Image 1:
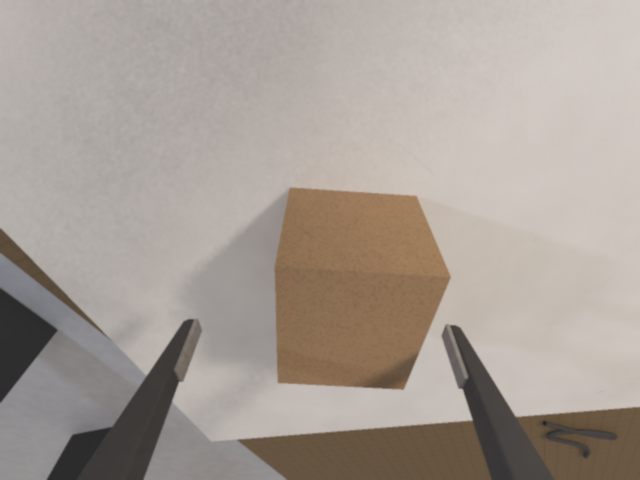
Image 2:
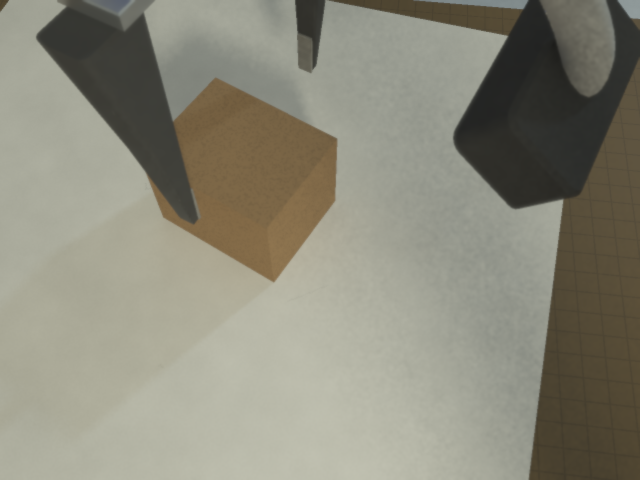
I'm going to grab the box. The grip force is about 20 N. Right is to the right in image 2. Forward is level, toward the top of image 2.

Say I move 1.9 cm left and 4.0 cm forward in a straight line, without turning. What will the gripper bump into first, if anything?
The box
